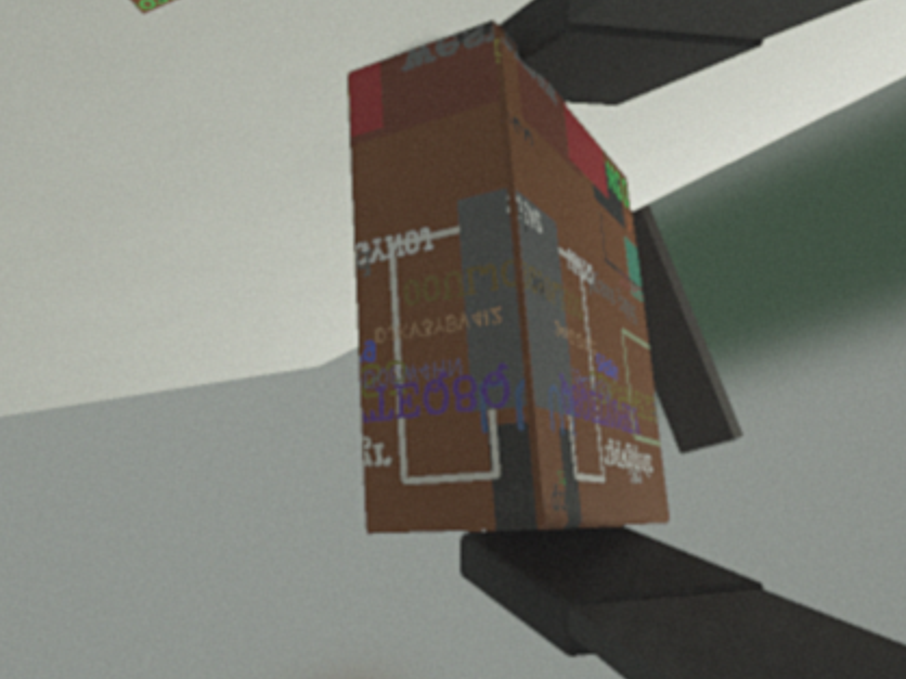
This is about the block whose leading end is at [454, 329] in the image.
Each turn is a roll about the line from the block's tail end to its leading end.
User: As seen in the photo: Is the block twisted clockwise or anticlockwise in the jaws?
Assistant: clockwise

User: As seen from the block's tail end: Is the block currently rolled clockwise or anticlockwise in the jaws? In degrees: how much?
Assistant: clockwise, 11°

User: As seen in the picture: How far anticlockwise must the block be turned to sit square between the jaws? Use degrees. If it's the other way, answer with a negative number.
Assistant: +11
